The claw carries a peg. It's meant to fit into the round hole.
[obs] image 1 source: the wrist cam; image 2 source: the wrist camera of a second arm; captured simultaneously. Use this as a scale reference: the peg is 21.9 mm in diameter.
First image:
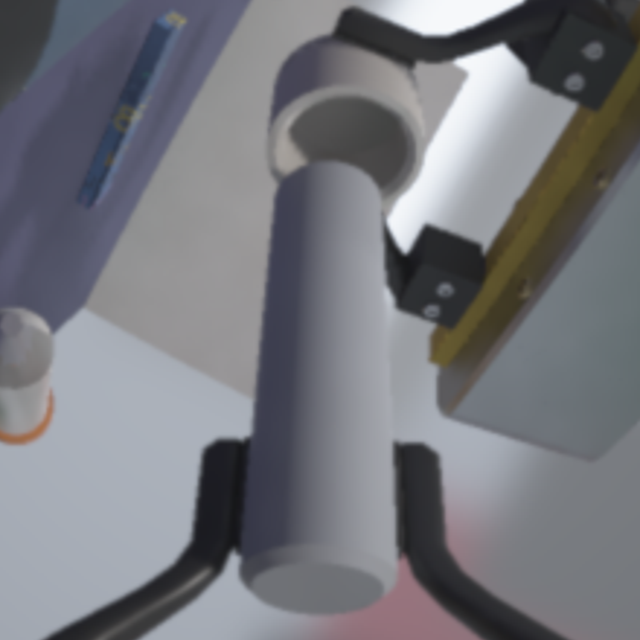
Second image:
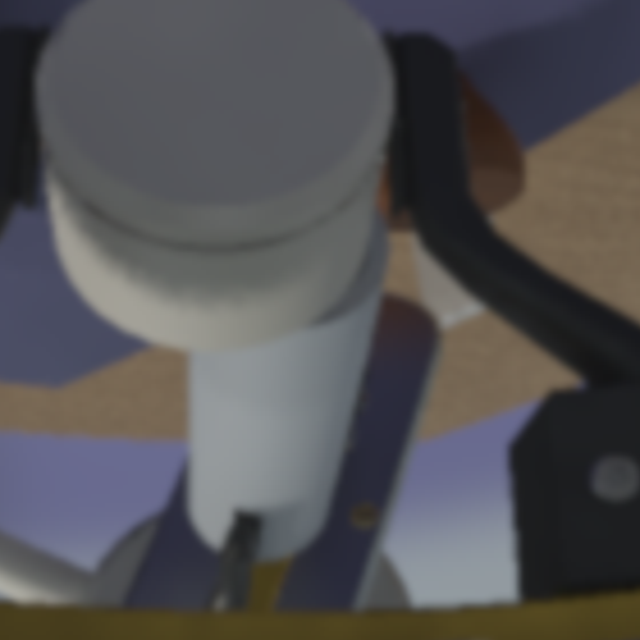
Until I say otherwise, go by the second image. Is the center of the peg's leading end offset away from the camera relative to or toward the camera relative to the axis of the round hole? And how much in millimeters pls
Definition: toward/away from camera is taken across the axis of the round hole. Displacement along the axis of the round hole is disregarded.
away, 1.3 mm
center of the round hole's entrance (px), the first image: (346, 154)
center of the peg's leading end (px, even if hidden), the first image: (327, 198)
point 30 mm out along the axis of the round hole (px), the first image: (346, 254)
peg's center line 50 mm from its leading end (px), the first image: (322, 394)
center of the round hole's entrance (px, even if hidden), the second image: (212, 214)
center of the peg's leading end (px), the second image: (290, 233)
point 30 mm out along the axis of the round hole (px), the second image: (209, 344)
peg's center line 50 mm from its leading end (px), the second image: (268, 419)
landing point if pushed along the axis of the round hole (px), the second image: (293, 209)
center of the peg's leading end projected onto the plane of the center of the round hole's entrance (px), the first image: (327, 183)
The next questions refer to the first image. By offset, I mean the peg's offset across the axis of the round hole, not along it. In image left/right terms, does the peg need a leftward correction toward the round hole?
No
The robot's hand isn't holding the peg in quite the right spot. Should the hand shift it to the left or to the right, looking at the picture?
It should shift it to the right.
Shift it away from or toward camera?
Toward
